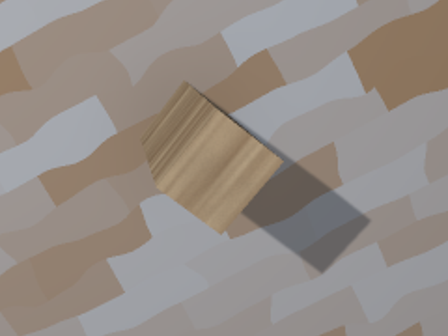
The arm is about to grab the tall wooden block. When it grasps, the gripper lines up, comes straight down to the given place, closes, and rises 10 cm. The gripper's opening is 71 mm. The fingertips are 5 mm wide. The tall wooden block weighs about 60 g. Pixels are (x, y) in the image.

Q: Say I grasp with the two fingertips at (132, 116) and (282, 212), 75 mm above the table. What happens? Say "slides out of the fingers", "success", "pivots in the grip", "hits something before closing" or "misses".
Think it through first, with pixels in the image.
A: Way in: clear.
The fingers overlap it by 21 mm from their tips.
Width at the pads: 30 mm
Once gripped, the pads press on it about 5° from head-on.
Weight: about 60 g
Center of mass: (200, 147), 1 mm horizontally from the middle of where it's gripped
The pads can hold that.
Answer: success
